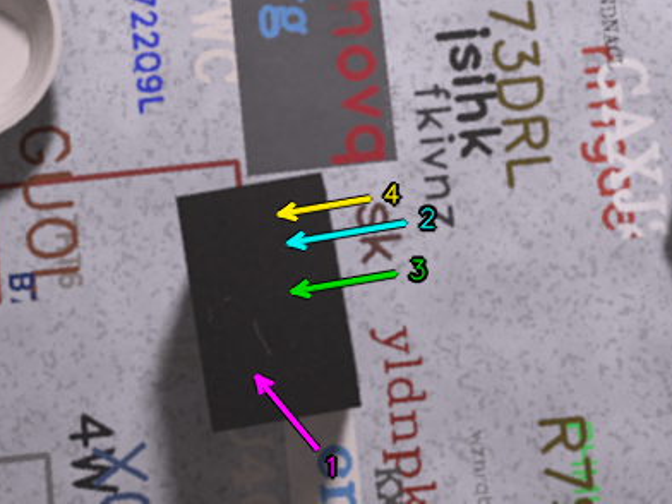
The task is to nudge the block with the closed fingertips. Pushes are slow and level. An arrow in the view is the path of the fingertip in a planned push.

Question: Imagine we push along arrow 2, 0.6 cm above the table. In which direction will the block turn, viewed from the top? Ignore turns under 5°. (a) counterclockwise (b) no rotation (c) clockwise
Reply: a
